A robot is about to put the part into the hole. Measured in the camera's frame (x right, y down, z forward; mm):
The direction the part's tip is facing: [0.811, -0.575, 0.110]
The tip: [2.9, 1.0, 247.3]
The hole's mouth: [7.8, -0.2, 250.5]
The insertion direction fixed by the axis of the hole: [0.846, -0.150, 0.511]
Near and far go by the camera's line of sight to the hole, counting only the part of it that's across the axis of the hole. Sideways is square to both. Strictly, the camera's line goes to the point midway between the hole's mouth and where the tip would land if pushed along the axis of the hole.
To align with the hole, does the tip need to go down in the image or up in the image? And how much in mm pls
0 mm
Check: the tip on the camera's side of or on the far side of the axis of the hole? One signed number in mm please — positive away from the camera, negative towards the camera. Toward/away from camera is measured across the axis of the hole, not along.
0
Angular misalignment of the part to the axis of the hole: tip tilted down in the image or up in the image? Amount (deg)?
Up, 25°
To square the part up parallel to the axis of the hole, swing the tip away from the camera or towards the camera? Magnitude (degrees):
Away, 24°
